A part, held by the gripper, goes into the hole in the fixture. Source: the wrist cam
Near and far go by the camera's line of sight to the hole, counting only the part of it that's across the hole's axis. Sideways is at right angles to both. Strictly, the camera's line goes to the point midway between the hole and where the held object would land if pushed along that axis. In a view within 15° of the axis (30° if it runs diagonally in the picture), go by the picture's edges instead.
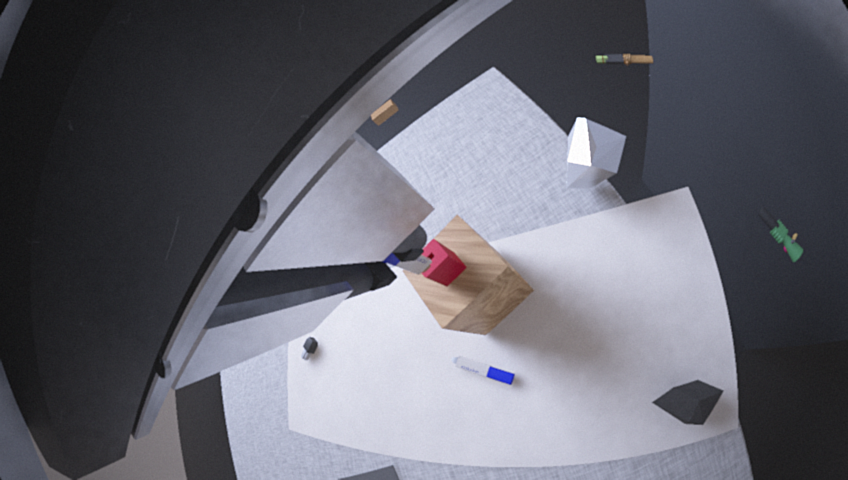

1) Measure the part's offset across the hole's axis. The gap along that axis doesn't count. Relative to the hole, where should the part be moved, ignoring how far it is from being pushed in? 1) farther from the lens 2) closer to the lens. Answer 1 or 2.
1
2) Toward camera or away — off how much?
6 mm toward the camera.
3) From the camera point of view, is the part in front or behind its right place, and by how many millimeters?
In front, 6 mm
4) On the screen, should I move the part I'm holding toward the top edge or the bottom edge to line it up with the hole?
top
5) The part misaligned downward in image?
Yes
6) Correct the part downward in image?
No
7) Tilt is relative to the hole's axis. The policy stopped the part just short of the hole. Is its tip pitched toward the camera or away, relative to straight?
Its tip is pitched away from the camera.
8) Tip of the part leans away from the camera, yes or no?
Yes
